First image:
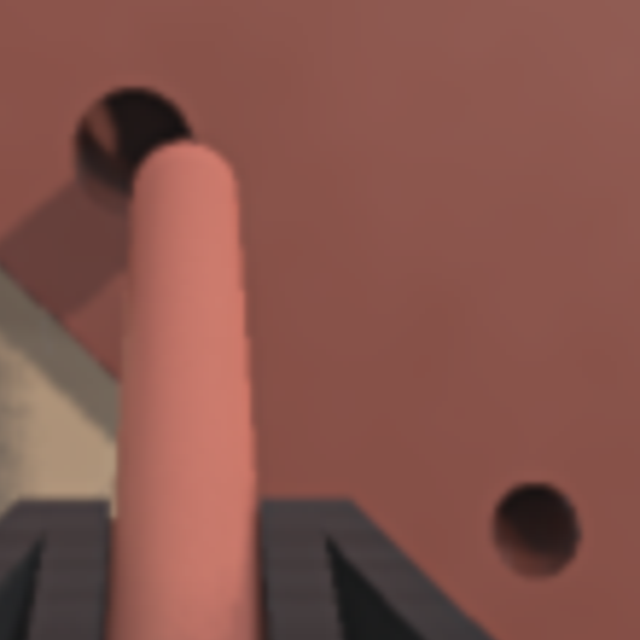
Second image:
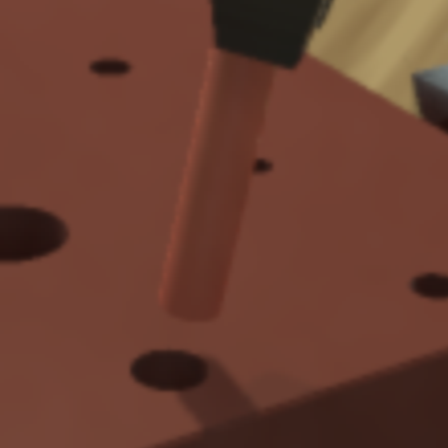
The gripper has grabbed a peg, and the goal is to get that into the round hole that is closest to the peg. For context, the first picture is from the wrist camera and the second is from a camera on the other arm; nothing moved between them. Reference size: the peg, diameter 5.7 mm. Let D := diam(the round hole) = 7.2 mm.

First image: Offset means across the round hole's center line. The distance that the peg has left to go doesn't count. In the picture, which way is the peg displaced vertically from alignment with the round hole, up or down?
Down

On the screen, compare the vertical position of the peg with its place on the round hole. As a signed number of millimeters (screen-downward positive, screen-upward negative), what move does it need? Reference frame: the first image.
-0.9 mm

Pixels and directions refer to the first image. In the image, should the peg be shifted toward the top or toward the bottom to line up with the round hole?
Toward the top

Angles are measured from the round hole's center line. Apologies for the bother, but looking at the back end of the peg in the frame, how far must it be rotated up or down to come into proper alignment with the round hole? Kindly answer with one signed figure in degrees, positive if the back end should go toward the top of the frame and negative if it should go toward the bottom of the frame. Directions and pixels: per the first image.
+9°

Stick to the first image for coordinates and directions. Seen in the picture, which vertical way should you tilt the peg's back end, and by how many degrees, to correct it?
Up, 9°

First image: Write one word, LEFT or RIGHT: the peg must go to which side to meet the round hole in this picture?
LEFT
